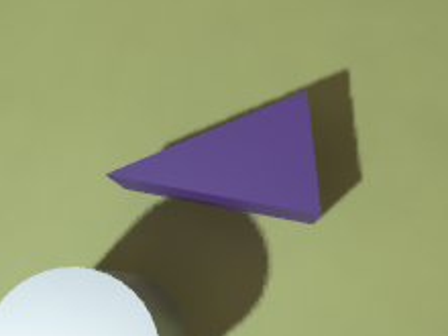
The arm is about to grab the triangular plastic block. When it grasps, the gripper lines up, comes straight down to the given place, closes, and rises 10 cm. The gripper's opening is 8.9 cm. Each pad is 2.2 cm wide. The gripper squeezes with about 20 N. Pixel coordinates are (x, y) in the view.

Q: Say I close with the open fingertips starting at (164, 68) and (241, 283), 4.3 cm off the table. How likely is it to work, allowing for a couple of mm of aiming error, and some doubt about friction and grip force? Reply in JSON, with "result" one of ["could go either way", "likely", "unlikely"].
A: {"result": "could go either way"}
